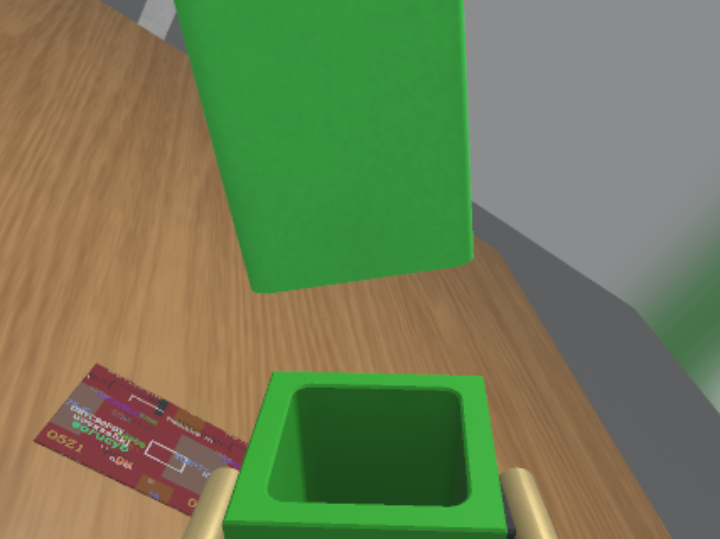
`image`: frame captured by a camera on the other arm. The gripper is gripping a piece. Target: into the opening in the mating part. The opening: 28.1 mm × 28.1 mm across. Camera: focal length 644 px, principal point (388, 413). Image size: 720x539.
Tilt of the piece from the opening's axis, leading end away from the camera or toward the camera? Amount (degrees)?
Away, 1°
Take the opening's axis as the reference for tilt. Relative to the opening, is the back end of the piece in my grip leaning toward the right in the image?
No
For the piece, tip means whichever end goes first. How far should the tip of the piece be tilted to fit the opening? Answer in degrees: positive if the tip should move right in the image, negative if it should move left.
-7°
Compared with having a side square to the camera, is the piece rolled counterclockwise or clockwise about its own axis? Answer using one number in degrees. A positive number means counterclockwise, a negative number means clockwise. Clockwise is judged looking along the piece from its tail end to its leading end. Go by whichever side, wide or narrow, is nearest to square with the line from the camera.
-1
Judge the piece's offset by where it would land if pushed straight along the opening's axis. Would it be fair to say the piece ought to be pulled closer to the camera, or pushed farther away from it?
pulled
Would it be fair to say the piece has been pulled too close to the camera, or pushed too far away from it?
pushed
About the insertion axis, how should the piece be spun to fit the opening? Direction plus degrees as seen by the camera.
CW 6°
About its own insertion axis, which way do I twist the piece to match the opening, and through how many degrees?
Clockwise, through 6 degrees.
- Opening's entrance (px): (371, 437)
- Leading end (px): (358, 236)
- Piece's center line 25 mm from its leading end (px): (326, 27)
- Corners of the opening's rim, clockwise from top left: (294, 384), (458, 388), (470, 504), (262, 498)
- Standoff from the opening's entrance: 28.5 mm
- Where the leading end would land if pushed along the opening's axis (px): (361, 405)
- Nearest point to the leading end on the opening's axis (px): (369, 261)
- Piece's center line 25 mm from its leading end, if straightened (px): (353, 25)
